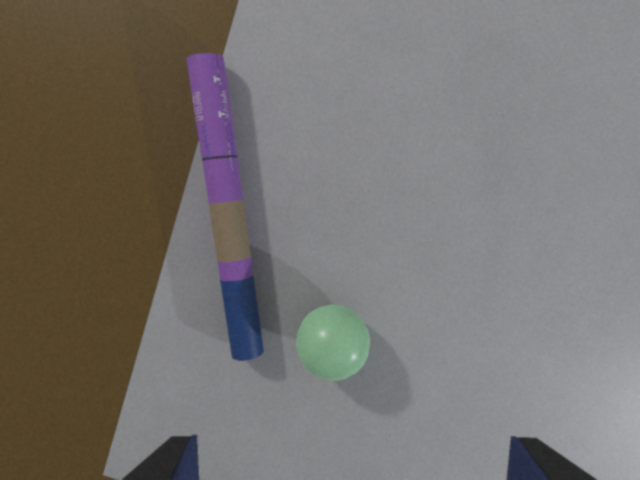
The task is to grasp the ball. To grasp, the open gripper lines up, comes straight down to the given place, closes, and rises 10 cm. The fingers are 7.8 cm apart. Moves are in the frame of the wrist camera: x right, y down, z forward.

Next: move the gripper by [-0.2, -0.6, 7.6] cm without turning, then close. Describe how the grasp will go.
It slips out of the fingers as they lift.

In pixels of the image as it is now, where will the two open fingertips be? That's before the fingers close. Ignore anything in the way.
[246, 351] and [423, 352]
